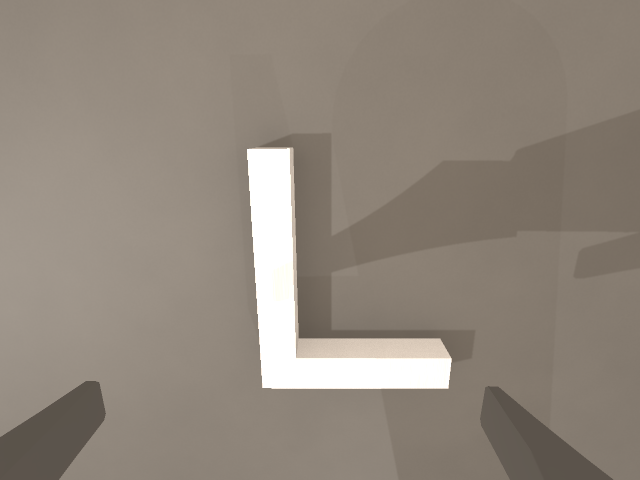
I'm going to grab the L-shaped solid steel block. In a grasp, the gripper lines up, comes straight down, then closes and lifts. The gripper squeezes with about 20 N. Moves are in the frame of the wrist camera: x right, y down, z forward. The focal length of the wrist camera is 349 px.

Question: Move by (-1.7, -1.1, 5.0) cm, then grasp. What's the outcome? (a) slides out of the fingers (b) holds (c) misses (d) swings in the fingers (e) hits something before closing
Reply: b

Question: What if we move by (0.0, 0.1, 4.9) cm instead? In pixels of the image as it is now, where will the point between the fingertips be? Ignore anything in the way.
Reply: (301, 346)

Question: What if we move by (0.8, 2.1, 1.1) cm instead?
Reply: (320, 454)
